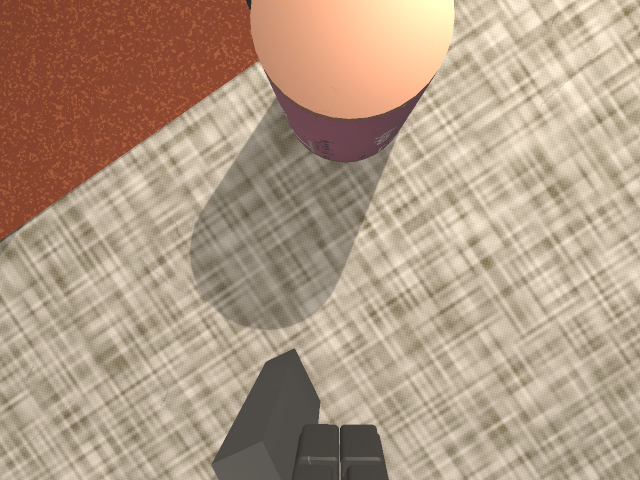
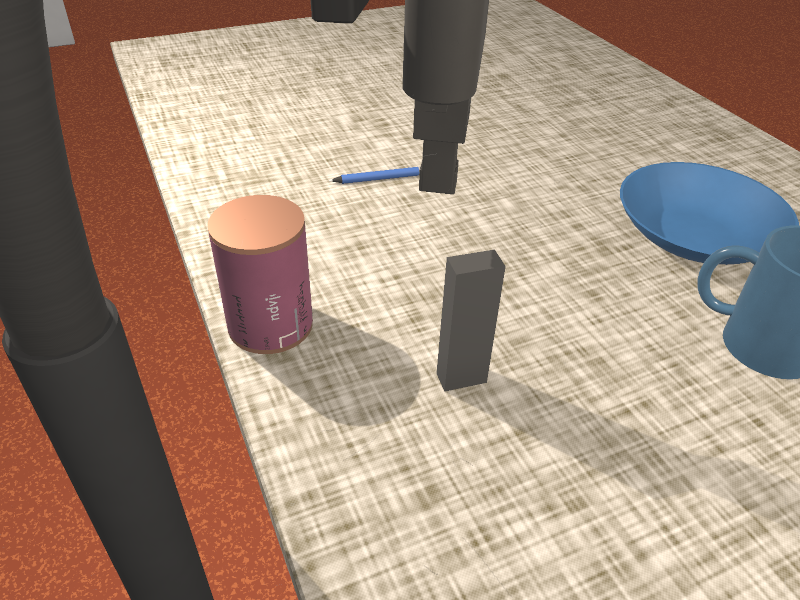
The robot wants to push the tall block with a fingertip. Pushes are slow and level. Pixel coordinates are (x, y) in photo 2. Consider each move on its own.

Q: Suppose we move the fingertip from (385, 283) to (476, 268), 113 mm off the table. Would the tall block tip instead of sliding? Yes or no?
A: Yes

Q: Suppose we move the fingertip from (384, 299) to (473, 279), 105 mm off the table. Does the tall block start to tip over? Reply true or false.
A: true

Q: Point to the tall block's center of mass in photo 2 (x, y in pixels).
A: (468, 324)
